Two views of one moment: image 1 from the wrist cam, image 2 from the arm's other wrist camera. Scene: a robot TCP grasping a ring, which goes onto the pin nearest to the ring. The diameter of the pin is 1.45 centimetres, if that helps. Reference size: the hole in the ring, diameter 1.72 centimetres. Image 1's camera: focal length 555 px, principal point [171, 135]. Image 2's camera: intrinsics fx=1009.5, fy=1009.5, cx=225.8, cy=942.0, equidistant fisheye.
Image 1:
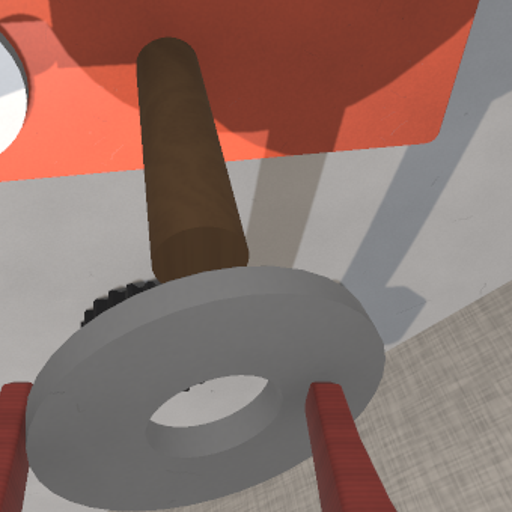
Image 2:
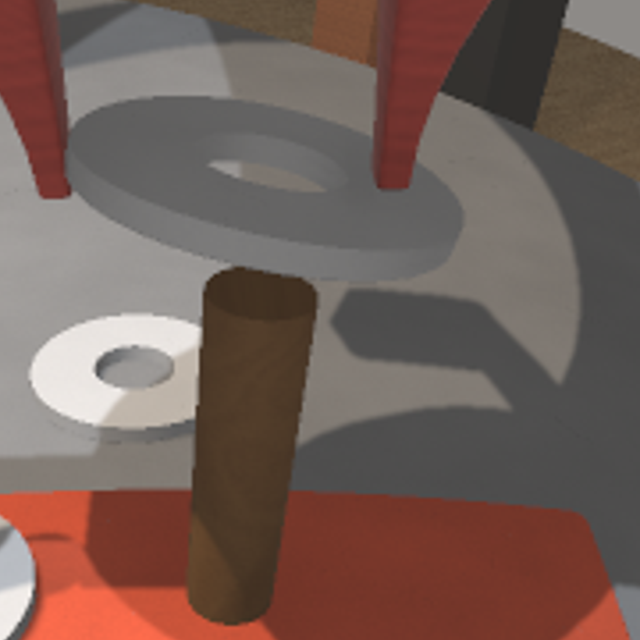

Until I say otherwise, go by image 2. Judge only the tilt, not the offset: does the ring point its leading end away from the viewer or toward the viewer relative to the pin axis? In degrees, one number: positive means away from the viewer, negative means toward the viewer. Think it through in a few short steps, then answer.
If it were straight, the ring would be seen about 66° from end-on
It's seen about 68° from end-on
Its back end leans 68 - 66 = 2° away from the viewer, so its leading end points toward the viewer
Answer: -2
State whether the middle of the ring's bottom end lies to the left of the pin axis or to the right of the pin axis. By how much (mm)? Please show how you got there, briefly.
Leading end at [263, 190], pin at [261, 292]
Gap along the axis ≈ 16.9 mm
Pushed straight on, it lands at [251, 308]
Its miss has a component of 8.4 px to the left
Scale that way ≈ 8.13 px/mm
Offset = 8.4 / 8.13 = 1.0 mm
Answer: Left, 1.0 mm
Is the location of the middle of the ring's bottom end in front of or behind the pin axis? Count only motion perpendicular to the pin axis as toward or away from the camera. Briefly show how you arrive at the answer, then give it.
Image 2: leading end at [263, 190], pin at [261, 292]
Image 1: leading end at [206, 388], pin at [200, 261]
Let g be the gap along the axis, d the offset away from image 2's camera, and s the offset to the right in image 2
s ≈ -1.0 mm
In image 2 it looks 12.4 mm out along the axis: 0.87 g + 0.5 d = 12.4
In image 1 it looks 15.5 mm out along the axis: 0.76 g - 0.63 d + 0.15 s = 15.5
Solving: g = 16.8 mm, d = -4.5 mm
Answer: In front
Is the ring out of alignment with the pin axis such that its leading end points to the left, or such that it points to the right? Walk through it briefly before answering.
Leading end at [263, 190]
10 mm back along its center line: [284, 114]
If it were straight, that would be at [271, 113]
The difference has a component of 12.4 px to the right
At about 9.47 px/mm, that's 12.4 / 9.47 = 1.3 mm
Its back end leans asin(1.3 / 10) = 7° that way, so its leading end points to the left
Answer: Left
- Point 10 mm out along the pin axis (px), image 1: [210, 320]
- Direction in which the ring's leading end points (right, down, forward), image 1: [-0.22, -0.55, 0.80]
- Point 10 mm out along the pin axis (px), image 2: [268, 225]
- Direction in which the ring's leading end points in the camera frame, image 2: [-0.20, 0.41, 0.89]
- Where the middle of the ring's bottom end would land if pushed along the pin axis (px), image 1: [190, 281]
